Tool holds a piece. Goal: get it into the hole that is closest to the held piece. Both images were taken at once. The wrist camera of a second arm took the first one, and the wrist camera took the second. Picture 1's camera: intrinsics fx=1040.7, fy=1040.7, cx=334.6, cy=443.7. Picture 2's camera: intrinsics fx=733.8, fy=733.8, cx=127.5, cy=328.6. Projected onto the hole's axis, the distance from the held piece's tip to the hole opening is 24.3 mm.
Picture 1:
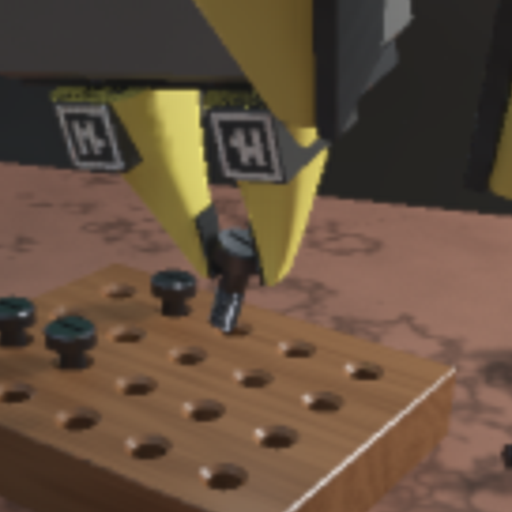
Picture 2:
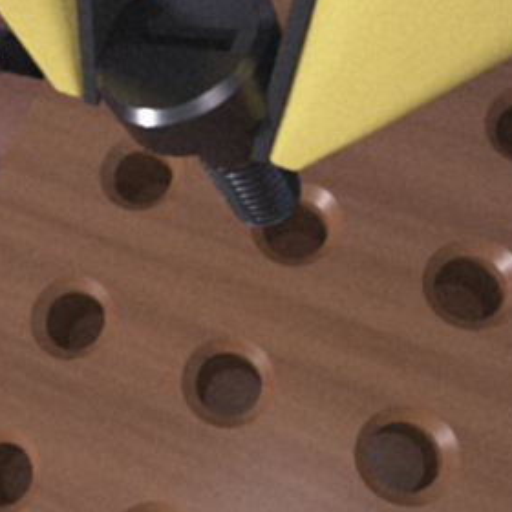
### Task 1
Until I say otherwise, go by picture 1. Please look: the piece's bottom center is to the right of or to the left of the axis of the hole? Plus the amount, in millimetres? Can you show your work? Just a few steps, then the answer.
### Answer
Bottom at [222, 323], hole at [203, 410]
Gap along the axis ≈ 24.3 mm
Pushed straight in, it lands at [221, 400]
Its miss has a component of 17.5 px to the right
Scale that way ≈ 3.53 px/mm
Offset = 17.5 / 3.53 = 5.0 mm
Answer: 5.0 mm right
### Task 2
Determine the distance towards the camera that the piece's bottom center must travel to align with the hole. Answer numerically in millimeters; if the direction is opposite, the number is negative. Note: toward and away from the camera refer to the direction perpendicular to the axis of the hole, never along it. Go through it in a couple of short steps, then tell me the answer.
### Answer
Picture 1: bottom at [222, 323], hole at [203, 410]
Picture 2: bottom at [267, 196], hole at [296, 223]
Let g be the gap along the axis, d the offset away from picture 1's camera, and s the offset to the right in picture 1
s ≈ 5.0 mm
In picture 1 it looks 23.9 mm out along the axis: 0.87 g + 0.49 d = 23.9
In picture 2 it looks 2.9 mm out along the axis: 0.38 g - 0.89 d - 0.26 s = 2.9
Solving: g = 24.3 mm, d = 5.7 mm
Answer: 5.7
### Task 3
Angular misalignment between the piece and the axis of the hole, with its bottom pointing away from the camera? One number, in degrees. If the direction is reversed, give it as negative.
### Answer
9
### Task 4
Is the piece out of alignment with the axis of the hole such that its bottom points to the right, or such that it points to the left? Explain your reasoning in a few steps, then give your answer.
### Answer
Bottom at [222, 323]
20 mm back along its center line: [239, 261]
If it were straight, that would be at [222, 254]
The difference has a component of 16.6 px to the right
At about 3.8 px/mm, that's 16.6 / 3.8 = 4.4 mm
Its top leans asin(4.4 / 20) = 13° that way, so its bottom points to the left
Answer: Left
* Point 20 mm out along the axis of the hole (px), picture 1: [203, 346]
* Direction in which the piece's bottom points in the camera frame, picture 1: [-0.29, 0.74, 0.61]
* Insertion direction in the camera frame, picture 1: [-0.06, 0.85, 0.52]
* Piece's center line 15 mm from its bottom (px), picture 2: [222, 116]
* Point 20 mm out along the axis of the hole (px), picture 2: [298, 157]
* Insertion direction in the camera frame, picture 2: [0.20, 0.25, 0.95]
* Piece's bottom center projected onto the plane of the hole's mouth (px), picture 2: [271, 269]
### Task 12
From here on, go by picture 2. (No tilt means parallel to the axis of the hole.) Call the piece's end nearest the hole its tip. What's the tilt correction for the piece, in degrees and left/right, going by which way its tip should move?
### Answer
14° left
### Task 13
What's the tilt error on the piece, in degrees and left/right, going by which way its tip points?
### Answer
14° right
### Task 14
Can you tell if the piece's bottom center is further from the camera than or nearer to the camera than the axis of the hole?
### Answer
Nearer
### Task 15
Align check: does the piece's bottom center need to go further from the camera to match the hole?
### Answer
Yes
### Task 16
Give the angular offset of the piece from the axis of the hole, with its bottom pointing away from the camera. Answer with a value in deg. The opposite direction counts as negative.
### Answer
-6
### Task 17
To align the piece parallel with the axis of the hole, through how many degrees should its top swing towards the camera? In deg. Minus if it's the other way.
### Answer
6
